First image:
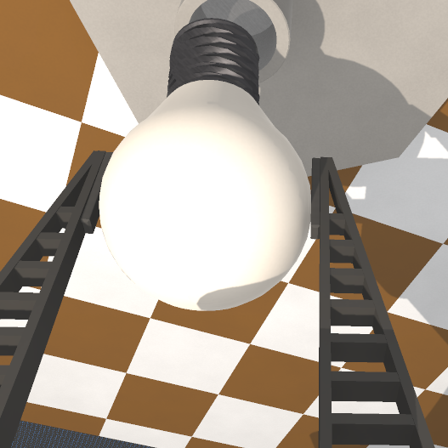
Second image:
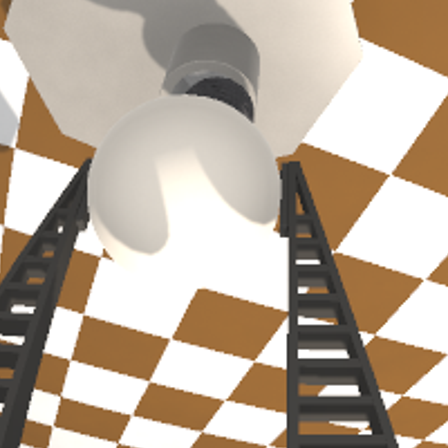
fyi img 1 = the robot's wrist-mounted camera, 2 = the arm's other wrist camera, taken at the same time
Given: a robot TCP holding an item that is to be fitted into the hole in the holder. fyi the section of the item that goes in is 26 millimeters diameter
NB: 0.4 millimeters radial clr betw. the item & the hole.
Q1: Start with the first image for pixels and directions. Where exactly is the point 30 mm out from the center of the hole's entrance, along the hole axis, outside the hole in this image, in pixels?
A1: [221, 92]

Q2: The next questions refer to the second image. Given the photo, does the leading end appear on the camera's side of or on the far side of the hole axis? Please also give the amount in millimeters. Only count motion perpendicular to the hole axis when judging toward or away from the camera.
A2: camera's side, 2 mm

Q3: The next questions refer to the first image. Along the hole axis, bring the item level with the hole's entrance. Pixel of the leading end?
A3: [217, 40]

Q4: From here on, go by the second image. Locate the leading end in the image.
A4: [218, 110]

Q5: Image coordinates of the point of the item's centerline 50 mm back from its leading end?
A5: [189, 179]

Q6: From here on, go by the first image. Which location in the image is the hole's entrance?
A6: [232, 38]

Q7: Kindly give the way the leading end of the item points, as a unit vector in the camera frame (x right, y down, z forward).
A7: [-0.06, -0.82, 0.56]

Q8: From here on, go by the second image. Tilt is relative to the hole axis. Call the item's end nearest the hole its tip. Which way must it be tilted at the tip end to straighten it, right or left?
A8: left

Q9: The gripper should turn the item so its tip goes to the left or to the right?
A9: So the tip goes to the left.

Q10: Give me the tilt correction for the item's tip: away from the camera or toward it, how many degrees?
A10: Toward the camera, 10.4°

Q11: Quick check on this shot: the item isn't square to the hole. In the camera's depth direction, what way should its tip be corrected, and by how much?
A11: Toward the camera, 10.4°

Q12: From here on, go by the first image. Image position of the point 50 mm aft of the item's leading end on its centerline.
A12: [209, 184]

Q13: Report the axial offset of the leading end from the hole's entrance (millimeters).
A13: 6 mm

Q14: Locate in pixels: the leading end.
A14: [215, 51]

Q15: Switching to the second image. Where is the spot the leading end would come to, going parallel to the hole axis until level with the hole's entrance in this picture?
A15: [220, 100]

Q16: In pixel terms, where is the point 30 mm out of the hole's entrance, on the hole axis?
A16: [197, 155]

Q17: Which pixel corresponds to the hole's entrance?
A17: [207, 103]

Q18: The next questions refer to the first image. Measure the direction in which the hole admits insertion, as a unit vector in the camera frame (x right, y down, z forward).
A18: [-0.01, -0.70, 0.72]

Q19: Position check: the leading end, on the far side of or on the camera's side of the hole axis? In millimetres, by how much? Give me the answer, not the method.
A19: far side, 2 mm

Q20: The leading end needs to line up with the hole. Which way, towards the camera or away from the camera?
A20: towards
